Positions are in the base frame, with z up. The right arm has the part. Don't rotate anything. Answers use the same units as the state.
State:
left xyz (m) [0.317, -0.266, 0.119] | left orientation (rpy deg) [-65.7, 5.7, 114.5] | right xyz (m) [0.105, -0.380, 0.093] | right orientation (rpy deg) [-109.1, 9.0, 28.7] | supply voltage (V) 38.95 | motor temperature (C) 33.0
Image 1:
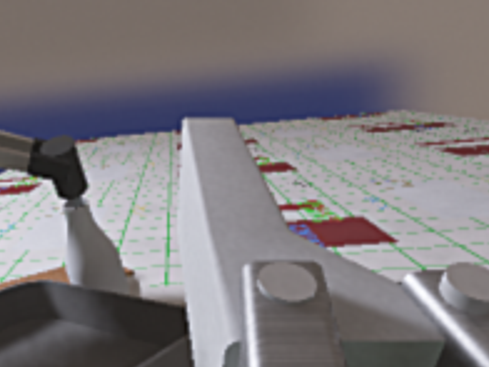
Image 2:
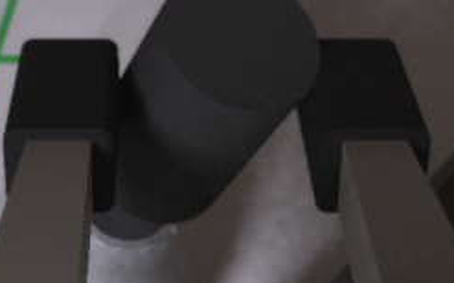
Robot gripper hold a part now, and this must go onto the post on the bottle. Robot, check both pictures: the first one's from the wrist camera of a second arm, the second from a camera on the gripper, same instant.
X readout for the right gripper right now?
0.105
